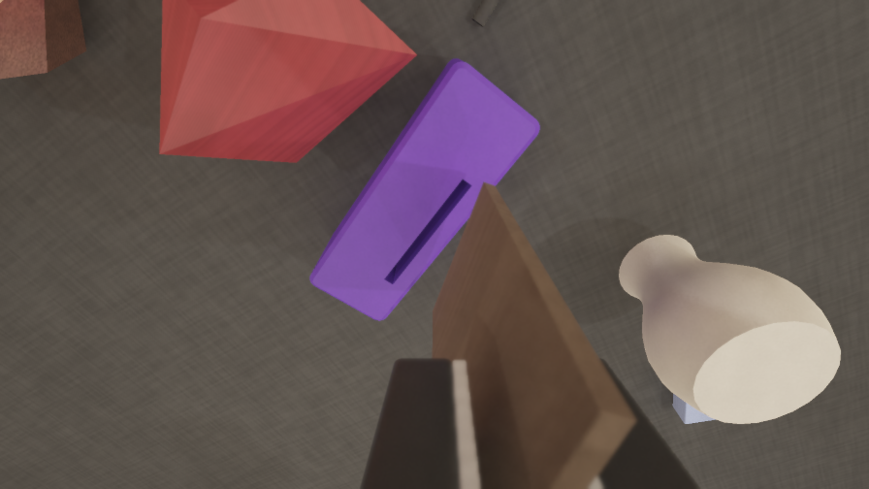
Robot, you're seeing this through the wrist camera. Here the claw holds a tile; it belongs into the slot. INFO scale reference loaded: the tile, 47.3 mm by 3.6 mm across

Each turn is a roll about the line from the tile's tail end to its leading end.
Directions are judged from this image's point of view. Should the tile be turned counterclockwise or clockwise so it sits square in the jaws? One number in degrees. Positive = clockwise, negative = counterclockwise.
-19
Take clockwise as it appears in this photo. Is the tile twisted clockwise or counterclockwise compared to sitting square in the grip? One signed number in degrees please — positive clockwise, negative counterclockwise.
19
